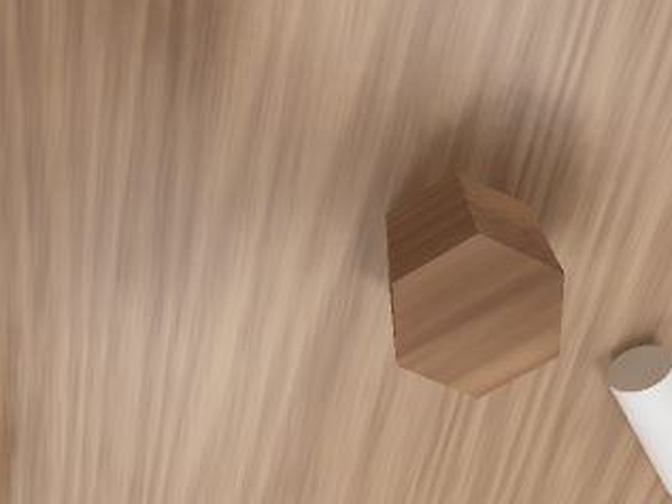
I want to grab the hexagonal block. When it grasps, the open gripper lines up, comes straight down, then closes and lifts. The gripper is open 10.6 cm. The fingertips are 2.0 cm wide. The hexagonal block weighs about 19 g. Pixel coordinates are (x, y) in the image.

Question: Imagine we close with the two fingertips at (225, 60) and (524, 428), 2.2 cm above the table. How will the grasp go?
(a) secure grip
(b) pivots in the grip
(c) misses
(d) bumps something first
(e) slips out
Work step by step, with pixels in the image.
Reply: Way in: clear.
The fingers overlap it by 1.2 cm from their tips.
Width at the pads: 3.3 cm
Once gripped, the pads press on it head-on.
Weight: about 19 g
Center of mass: (466, 280), 0.9 cm horizontally from the middle of where it's gripped
The pads can hold that.
Answer: a
